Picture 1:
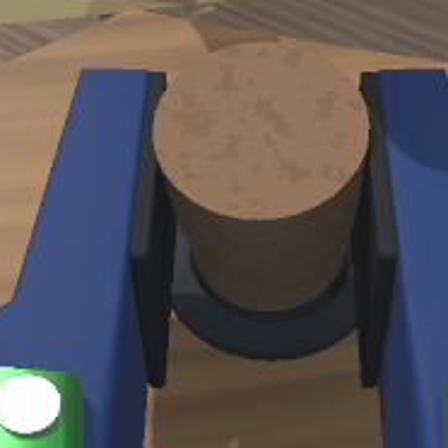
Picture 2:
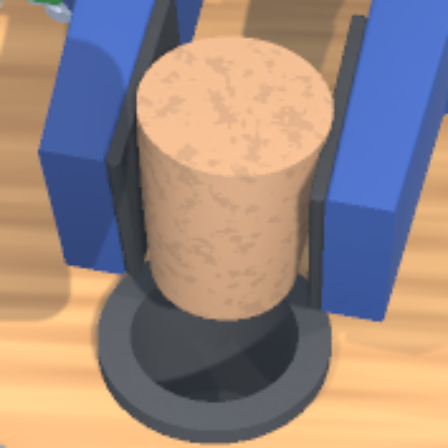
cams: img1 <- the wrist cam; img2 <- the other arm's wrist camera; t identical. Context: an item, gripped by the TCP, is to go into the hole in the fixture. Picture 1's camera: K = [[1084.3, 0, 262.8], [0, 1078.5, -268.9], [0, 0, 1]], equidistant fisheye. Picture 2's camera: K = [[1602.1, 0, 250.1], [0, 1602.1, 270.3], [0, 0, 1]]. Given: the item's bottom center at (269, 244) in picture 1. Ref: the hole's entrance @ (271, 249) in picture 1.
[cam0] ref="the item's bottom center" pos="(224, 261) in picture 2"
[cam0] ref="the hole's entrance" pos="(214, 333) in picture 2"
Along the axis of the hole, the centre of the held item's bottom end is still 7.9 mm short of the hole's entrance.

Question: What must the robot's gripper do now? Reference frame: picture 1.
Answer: Tilt the item's top 2° right, pivoting on its bottom. Move the item 3.3 mm away from the camera. Then slide it straight in.
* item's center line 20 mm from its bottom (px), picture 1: (261, 142)
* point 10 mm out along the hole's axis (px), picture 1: (272, 207)
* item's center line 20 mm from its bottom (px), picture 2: (233, 124)
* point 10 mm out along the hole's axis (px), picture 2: (214, 272)
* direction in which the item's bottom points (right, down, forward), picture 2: [-0.06, 0.63, 0.77]
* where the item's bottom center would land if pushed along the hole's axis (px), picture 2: (223, 309)
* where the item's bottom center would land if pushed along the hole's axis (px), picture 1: (269, 276)
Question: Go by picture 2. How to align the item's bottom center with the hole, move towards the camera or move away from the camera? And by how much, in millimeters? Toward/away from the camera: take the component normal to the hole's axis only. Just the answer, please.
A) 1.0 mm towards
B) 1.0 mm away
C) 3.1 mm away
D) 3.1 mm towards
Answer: D
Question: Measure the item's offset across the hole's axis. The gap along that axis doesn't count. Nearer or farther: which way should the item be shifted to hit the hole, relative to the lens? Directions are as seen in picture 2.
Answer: Nearer
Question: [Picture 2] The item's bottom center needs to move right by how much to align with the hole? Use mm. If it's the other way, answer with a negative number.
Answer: -1.0
